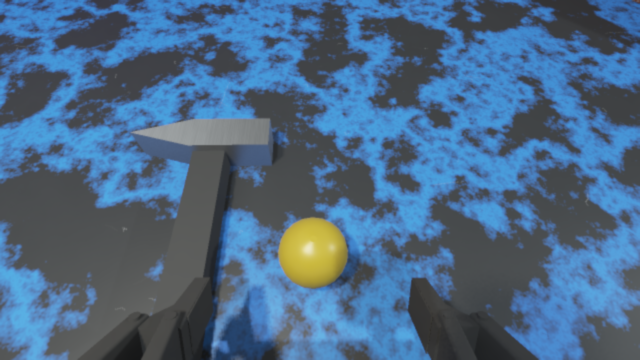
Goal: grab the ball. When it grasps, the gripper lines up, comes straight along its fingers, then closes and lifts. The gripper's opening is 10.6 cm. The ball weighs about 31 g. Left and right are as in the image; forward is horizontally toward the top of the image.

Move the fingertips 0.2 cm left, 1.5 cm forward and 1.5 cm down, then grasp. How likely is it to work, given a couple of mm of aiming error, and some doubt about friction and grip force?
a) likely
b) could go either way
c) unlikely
c

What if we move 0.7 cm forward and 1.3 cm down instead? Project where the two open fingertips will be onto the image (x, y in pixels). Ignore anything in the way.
[220, 287] and [401, 287]

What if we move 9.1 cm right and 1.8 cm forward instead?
[378, 262] and [559, 262]

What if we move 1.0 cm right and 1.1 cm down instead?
[235, 298] and [421, 298]

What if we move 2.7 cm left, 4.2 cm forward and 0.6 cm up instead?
[178, 217] and [356, 218]
